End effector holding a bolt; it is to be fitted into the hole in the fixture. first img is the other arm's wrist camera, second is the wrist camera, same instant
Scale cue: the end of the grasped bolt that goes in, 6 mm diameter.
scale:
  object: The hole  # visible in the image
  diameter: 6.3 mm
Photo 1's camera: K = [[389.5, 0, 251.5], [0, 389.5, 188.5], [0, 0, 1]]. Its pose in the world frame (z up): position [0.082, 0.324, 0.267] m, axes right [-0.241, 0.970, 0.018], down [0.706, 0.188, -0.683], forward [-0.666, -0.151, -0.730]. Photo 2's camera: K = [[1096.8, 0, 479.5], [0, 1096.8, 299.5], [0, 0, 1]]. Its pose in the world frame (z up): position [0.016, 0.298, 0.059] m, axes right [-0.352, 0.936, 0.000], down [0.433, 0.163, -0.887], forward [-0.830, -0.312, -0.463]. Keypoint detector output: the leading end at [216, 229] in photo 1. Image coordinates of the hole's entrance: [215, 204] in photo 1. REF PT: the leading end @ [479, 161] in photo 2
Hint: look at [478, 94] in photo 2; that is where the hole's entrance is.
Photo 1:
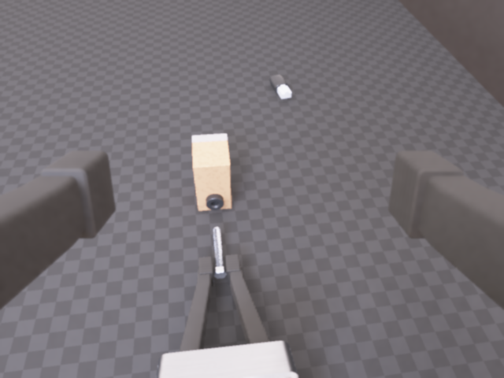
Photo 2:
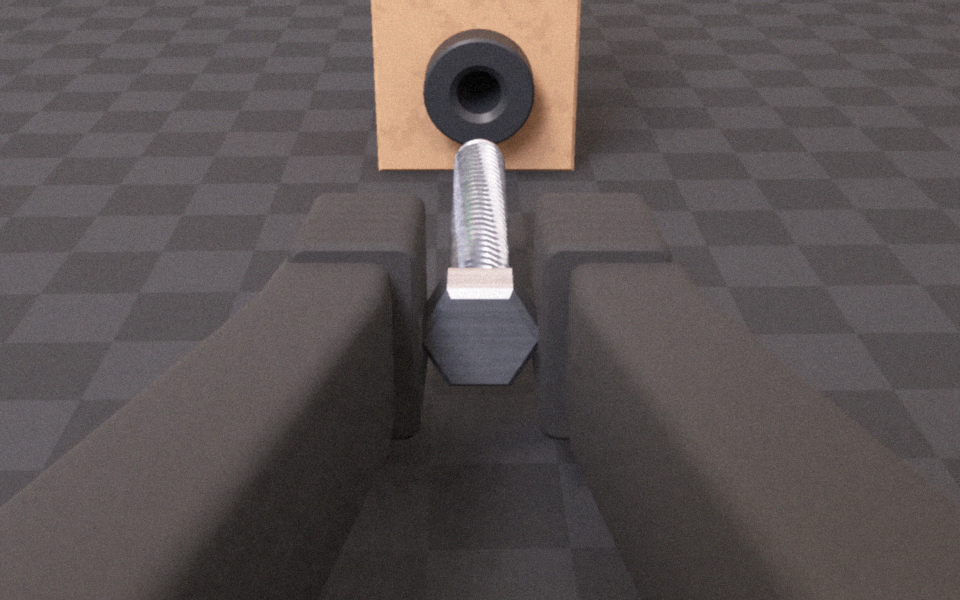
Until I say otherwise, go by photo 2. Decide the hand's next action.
It's lined up and straight, so guide it straight in.
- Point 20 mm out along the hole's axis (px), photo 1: [216, 222]
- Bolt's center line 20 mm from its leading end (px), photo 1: [218, 249]
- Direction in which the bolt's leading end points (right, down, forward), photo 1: [-0.12, -0.73, 0.68]
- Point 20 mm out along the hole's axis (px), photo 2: [478, 143]
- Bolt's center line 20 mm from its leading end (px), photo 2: [479, 231]
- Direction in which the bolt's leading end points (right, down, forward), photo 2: [0.00, -0.46, 0.89]
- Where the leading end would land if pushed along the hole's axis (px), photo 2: [479, 95]
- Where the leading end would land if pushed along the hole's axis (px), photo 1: [215, 204]
